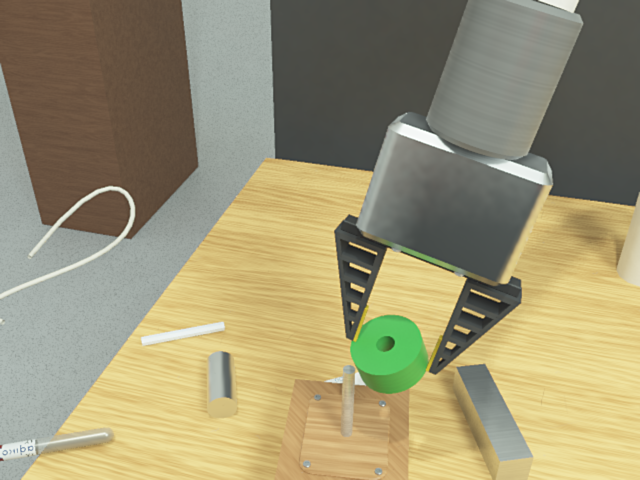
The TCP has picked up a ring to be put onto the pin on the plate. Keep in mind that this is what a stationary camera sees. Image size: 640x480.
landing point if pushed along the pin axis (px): (392, 372)
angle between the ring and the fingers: 38°
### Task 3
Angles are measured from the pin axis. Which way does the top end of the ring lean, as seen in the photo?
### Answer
Left
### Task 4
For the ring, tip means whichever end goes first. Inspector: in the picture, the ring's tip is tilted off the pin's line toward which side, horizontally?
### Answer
Right
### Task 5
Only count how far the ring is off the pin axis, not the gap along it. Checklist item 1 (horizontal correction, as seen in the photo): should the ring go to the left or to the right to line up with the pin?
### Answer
Left
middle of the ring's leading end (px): (393, 363)
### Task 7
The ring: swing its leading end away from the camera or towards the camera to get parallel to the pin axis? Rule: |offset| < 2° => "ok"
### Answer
towards
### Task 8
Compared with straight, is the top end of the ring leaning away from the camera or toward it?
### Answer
Toward
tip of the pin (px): (349, 369)
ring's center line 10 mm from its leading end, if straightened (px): (394, 350)
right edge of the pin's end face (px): (355, 369)
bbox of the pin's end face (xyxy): [342, 365, 355, 373]
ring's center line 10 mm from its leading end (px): (389, 353)
